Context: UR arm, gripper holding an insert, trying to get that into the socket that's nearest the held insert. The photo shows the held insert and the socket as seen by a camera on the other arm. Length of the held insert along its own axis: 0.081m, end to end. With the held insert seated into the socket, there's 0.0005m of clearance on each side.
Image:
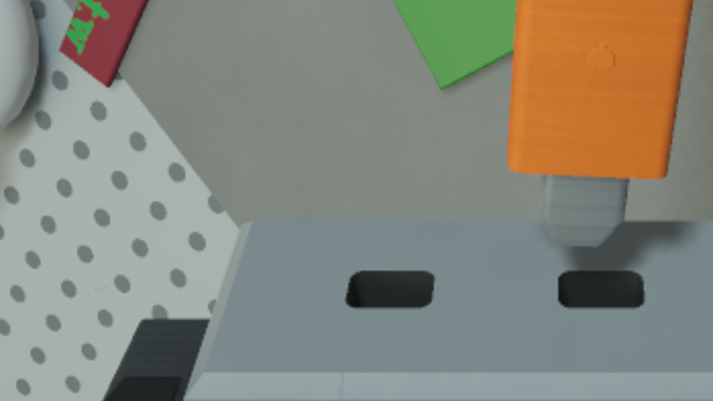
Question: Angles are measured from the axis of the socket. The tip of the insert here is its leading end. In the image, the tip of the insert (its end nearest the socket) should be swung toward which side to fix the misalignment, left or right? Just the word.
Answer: right

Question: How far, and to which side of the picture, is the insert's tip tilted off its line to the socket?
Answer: 4° to the left

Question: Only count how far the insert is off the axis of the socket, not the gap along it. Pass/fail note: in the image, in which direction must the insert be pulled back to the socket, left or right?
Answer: Right

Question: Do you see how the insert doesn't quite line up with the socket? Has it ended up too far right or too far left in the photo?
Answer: It's ended up too far left.

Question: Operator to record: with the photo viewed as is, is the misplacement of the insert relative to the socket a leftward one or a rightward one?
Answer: Leftward

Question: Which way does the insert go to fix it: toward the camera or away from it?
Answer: Away from the camera, 4.2 mm.
